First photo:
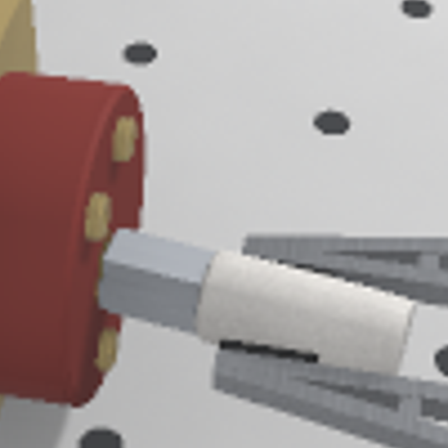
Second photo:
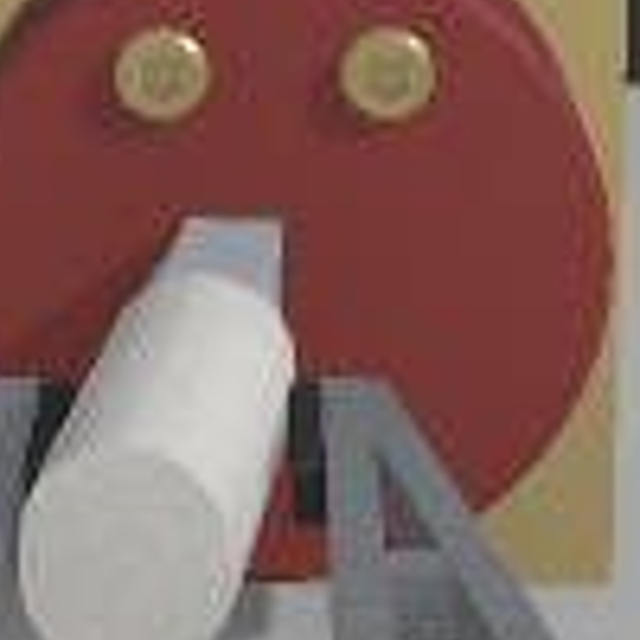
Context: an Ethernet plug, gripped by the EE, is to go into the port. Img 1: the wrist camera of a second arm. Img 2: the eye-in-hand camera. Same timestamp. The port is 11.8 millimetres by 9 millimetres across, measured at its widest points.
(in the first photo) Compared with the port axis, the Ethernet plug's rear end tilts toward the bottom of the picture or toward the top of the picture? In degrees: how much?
6 deg down
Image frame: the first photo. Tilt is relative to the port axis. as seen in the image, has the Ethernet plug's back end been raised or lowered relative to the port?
it's been lowered.
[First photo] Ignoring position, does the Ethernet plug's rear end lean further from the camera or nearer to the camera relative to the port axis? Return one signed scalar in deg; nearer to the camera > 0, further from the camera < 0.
5
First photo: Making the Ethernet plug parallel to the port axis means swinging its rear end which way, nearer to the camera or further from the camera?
further
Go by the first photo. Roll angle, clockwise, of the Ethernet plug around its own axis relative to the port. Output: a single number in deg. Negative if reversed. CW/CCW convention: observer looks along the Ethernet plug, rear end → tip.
0
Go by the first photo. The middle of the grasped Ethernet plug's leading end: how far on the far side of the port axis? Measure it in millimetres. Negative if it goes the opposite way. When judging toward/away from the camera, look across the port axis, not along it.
0.0
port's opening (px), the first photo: (106, 268)
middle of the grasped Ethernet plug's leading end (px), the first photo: (111, 269)
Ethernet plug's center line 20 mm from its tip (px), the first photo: (241, 303)
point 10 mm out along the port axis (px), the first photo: (172, 278)
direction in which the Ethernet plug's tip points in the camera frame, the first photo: [-0.95, -0.27, 0.15]
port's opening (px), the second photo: (236, 293)
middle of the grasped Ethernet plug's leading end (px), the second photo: (235, 298)
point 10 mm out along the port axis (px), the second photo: (235, 344)
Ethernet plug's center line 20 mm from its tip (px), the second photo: (191, 403)
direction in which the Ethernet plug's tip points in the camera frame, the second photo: [0.13, -0.19, 0.97]
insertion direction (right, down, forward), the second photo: [0.00, -0.19, 0.98]
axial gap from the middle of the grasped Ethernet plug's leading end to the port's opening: 0.9 mm
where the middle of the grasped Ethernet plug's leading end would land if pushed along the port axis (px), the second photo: (235, 293)
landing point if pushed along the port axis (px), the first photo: (106, 268)
